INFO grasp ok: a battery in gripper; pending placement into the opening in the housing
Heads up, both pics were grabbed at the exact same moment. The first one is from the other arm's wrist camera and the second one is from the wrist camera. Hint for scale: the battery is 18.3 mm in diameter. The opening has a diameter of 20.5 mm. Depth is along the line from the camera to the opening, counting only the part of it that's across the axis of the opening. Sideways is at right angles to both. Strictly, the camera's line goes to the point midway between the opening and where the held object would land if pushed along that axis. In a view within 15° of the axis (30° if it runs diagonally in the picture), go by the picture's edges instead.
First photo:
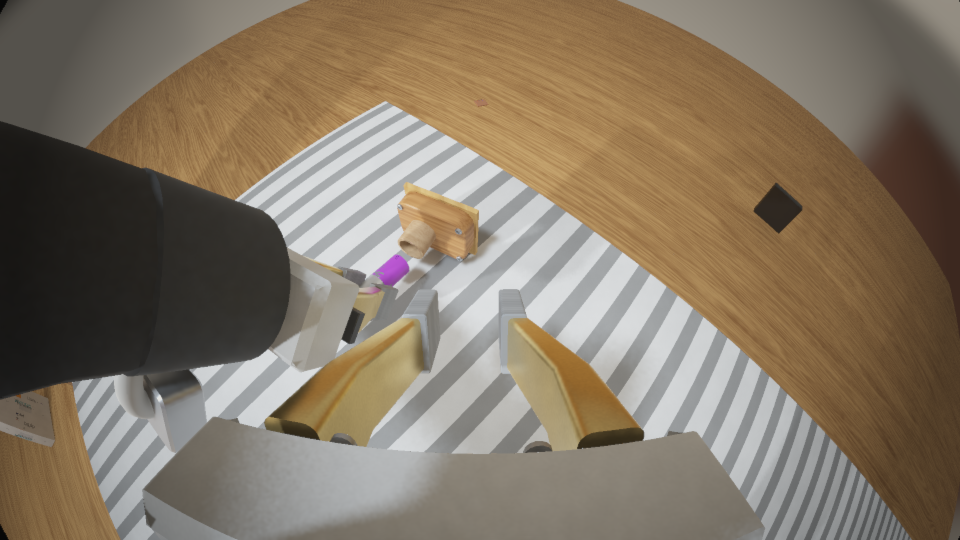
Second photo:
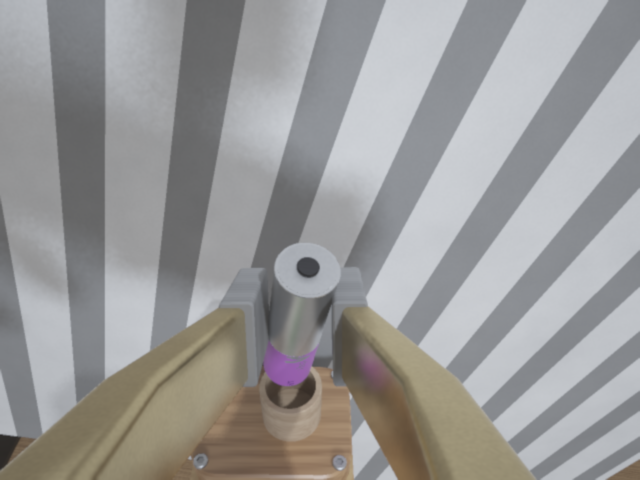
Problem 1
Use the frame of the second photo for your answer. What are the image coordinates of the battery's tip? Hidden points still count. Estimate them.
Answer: [287, 362]
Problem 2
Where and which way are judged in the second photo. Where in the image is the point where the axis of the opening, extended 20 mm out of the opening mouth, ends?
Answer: [289, 355]
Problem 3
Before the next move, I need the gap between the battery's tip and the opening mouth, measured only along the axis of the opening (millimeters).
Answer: 14.2 mm
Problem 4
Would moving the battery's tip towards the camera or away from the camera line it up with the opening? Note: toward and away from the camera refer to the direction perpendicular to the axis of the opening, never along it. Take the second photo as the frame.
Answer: Towards
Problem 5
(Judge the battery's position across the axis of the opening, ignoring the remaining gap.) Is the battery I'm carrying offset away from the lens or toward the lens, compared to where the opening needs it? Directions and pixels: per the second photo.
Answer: It's offset away from the lens.
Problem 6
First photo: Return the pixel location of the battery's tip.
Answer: [401, 263]
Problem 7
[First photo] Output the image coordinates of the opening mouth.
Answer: [409, 249]
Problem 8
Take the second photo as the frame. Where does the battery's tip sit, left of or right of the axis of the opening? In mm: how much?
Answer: Left, 0.9 mm
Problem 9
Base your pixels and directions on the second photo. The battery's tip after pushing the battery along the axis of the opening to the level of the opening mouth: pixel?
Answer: [288, 383]
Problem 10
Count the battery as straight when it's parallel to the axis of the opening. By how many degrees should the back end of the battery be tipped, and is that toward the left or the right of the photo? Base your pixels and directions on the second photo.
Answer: 6°, toward the left.
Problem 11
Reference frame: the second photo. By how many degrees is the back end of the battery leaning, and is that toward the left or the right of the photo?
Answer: 6°, toward the right.
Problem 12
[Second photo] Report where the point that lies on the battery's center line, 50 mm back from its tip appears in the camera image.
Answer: [301, 296]
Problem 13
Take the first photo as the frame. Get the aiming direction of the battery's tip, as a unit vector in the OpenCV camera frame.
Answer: [0.53, -0.59, 0.60]
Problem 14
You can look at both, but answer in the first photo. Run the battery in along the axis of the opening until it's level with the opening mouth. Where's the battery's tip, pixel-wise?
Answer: [410, 250]
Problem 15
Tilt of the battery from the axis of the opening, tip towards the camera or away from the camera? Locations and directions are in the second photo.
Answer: Away
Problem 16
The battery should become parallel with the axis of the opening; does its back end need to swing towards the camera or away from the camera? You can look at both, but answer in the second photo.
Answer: Away
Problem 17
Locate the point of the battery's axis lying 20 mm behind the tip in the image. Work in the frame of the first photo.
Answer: [384, 278]
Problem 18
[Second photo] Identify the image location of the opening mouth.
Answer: [290, 385]
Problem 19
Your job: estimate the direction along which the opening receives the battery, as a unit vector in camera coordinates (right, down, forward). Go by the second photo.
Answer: [-0.02, 0.76, 0.65]
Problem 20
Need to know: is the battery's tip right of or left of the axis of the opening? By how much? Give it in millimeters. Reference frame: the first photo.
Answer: Right, 1.2 mm
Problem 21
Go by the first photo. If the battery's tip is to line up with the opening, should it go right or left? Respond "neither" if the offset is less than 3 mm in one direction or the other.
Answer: neither
